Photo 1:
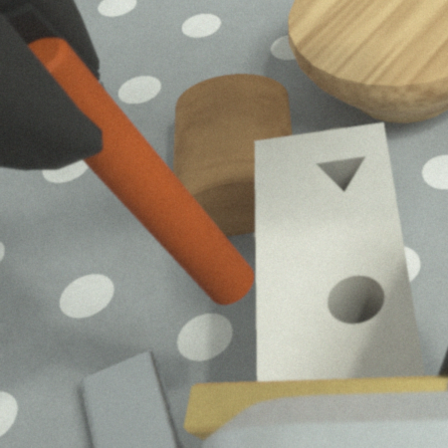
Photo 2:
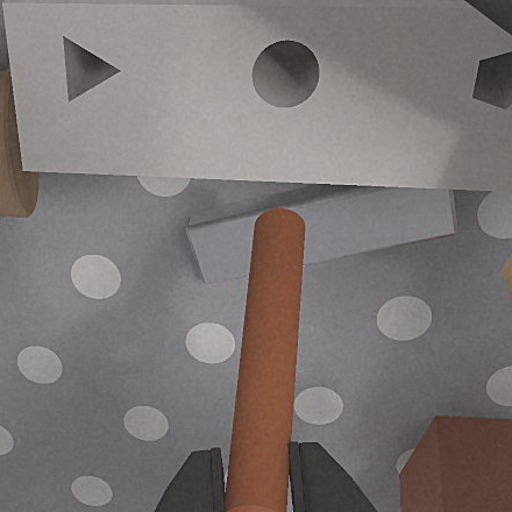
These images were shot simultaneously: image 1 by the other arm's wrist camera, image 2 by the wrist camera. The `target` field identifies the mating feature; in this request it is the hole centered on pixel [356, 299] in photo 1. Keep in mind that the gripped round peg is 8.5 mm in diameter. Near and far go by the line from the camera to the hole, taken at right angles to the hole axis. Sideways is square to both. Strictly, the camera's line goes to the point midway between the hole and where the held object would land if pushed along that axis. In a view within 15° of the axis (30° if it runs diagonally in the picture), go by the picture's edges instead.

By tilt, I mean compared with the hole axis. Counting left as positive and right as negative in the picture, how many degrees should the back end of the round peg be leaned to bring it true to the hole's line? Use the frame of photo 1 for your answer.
-14.4°
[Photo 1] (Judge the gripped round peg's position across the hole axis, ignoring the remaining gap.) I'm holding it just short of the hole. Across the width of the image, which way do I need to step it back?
To the right.
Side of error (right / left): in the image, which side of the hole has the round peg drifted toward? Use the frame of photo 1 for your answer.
Left
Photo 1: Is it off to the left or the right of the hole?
left
